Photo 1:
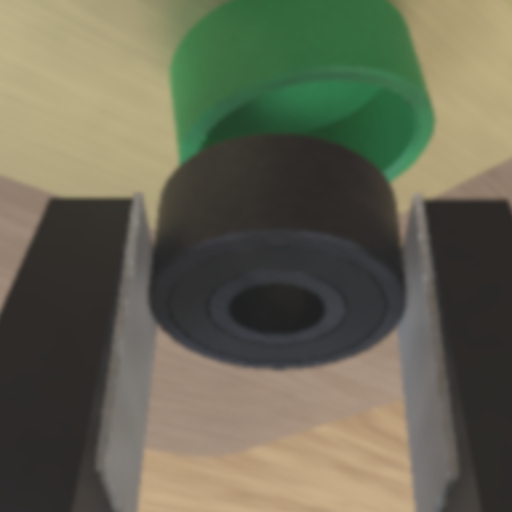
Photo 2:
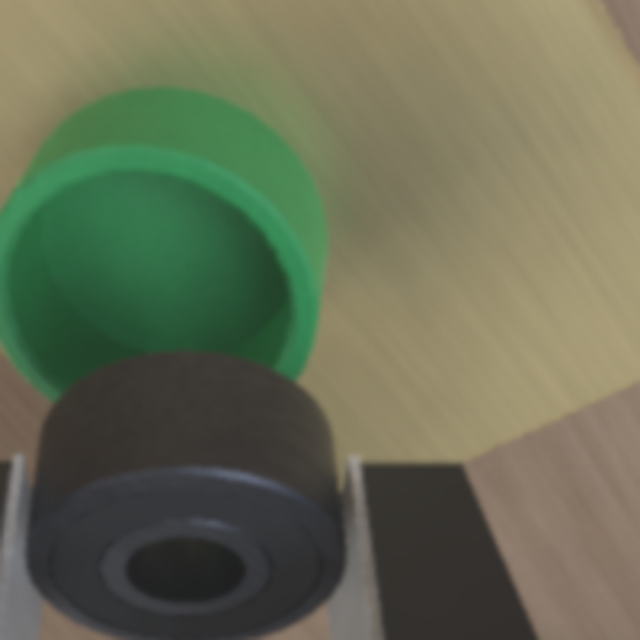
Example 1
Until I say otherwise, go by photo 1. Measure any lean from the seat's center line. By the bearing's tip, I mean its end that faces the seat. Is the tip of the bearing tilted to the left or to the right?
The tip is tilted to the right.
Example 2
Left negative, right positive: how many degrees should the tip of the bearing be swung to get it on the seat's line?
-8°
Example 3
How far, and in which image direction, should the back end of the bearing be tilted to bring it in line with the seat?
8° to the right
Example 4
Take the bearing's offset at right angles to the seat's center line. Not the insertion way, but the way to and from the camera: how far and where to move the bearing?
6.6 mm farther from the camera
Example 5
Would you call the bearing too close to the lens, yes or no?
Yes
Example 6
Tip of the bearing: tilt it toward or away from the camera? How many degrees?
Toward, 11°
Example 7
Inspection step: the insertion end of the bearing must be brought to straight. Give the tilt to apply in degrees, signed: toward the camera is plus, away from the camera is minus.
11°
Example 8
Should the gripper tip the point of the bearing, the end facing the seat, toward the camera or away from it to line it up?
Toward the camera
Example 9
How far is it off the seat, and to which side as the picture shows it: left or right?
4.3 mm to the left
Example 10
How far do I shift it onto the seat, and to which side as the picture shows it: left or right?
4.3 mm to the right
